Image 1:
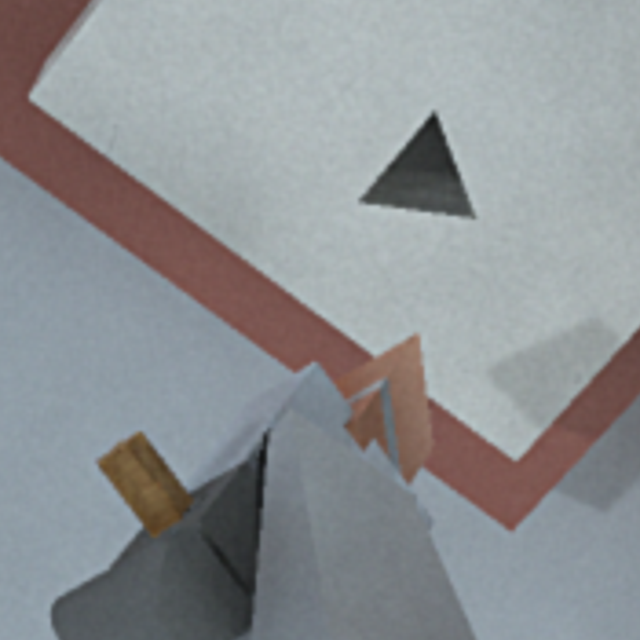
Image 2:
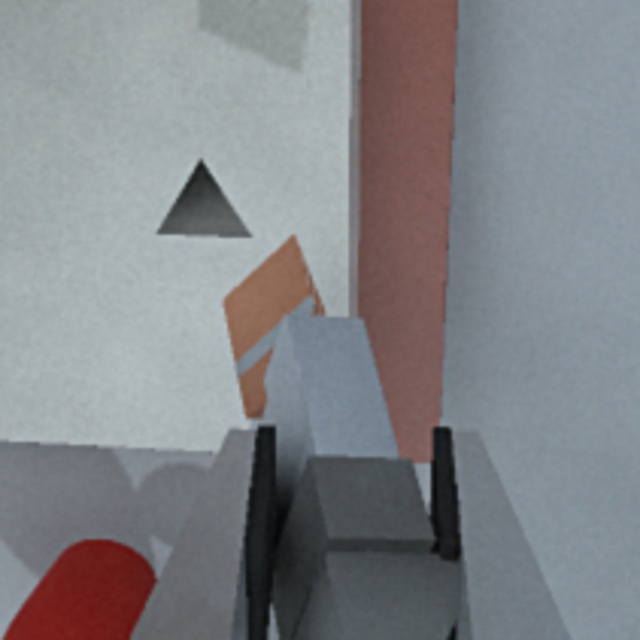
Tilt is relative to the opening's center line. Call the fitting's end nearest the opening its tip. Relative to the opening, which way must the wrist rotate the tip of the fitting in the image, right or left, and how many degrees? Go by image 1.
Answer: Left, 20 degrees

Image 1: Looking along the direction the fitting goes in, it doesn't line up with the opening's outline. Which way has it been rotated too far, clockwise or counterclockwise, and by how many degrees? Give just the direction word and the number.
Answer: clockwise 14

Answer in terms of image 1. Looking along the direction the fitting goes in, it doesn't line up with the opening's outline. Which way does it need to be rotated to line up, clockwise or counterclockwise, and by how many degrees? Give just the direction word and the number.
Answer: counterclockwise 14

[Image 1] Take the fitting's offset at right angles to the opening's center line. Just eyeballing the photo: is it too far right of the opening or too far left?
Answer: It's too far left.

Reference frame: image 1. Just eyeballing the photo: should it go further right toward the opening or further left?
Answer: It should go further right.

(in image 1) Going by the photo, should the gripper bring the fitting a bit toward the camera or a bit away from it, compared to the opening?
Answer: A bit toward the camera, 13 mm.

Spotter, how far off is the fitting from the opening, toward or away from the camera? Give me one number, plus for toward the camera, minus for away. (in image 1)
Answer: -13 mm
